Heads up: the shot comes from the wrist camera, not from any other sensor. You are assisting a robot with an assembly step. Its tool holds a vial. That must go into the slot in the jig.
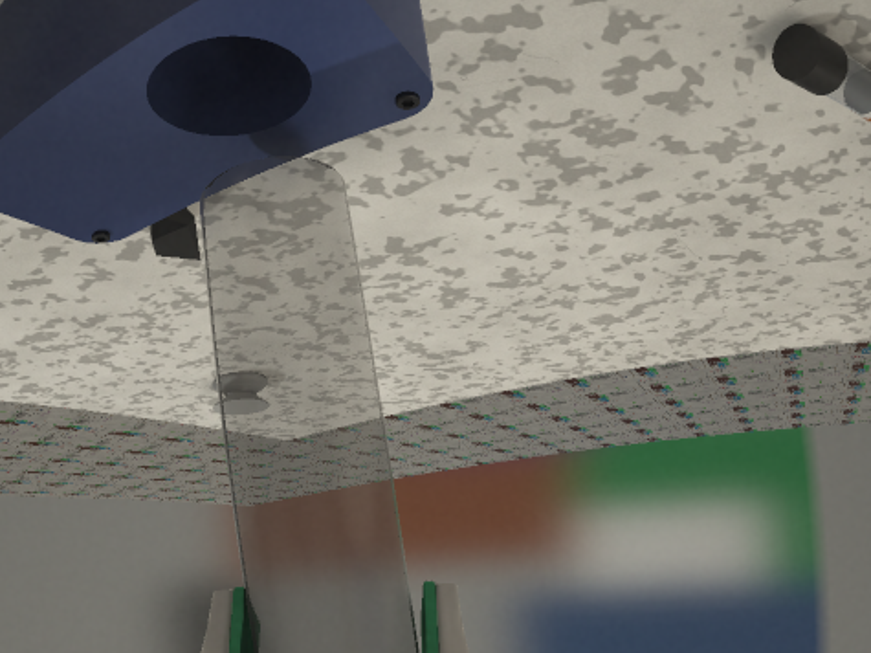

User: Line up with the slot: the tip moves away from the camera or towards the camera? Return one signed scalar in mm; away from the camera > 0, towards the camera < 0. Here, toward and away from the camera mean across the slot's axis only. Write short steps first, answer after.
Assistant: Tip at (272, 193), slot at (228, 89)
Gap along the axis ≈ 12.0 mm
Pushed straight in, it lands at (271, 143)
Its miss has a component of 54.7 px away from the camera
Scale that way ≈ 3.32 px/mm
Offset = 54.7 / 3.32 = 16.5 mm
Answer: -16.5

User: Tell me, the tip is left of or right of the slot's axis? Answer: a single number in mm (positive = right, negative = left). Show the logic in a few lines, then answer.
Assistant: Tip at (272, 193), slot at (228, 89)
Gap along the axis ≈ 12.0 mm
Pushed straight in, it lands at (271, 143)
Its miss has a component of 42.8 px right
Scale that way ≈ 5.74 px/mm
Offset = 42.8 / 5.74 = 7.5 mm
Answer: 7.5

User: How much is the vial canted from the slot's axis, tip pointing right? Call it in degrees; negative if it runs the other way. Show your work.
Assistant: Tip at (272, 193)
50 mm back along its center line: (307, 453)
If it were straight, that would be at (282, 455)
The difference has a component of 24.5 px right
At about 6.18 px/mm, that's 24.5 / 6.18 = 4.0 mm
Its back end leans asin(4.0 / 50) = 5° that way, so its tip points left
Answer: -5
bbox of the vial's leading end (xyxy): [206, 156, 337, 225]
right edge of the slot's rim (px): (311, 87)
